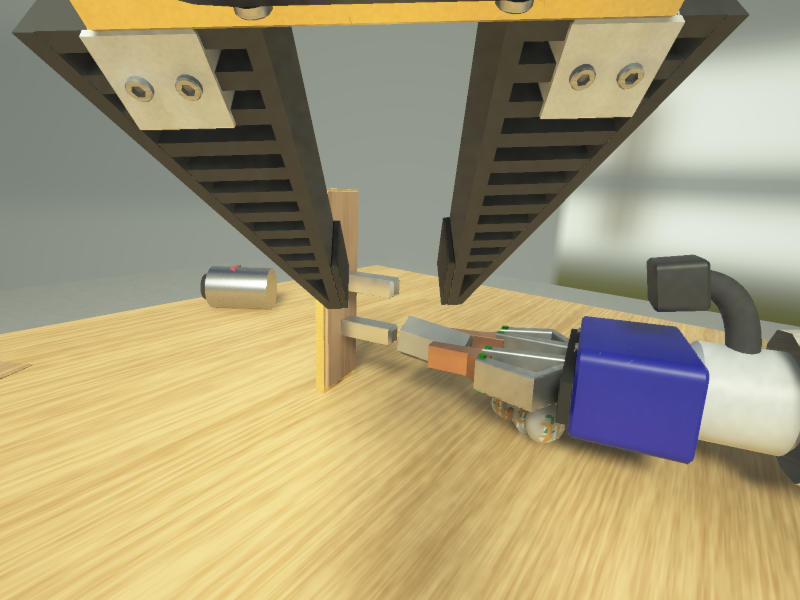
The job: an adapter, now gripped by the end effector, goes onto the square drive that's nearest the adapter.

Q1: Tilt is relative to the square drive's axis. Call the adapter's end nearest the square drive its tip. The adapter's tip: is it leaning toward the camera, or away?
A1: toward

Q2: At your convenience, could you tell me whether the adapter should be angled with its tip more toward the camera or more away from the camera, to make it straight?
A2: Away

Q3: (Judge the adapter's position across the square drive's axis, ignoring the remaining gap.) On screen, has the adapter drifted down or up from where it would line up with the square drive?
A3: Up

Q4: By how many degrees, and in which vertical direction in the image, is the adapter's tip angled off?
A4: 6.5° up
